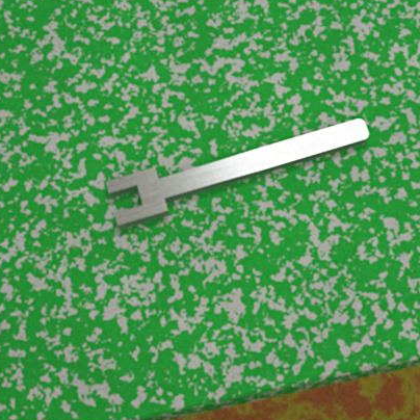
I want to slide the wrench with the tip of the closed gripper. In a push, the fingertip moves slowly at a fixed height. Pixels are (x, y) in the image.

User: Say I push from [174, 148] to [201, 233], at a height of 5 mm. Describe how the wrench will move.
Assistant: It slides, and turns counterclockwise by about 30° (seen from above).
